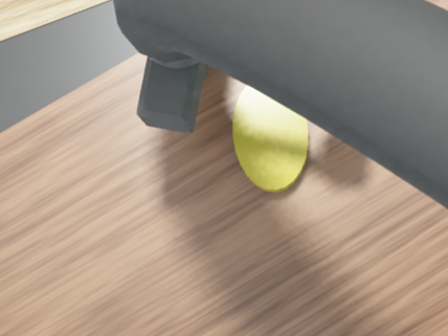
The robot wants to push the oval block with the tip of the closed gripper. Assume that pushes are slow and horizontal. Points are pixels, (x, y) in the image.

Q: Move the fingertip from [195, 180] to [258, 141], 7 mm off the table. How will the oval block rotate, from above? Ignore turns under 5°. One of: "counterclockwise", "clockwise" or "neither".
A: neither
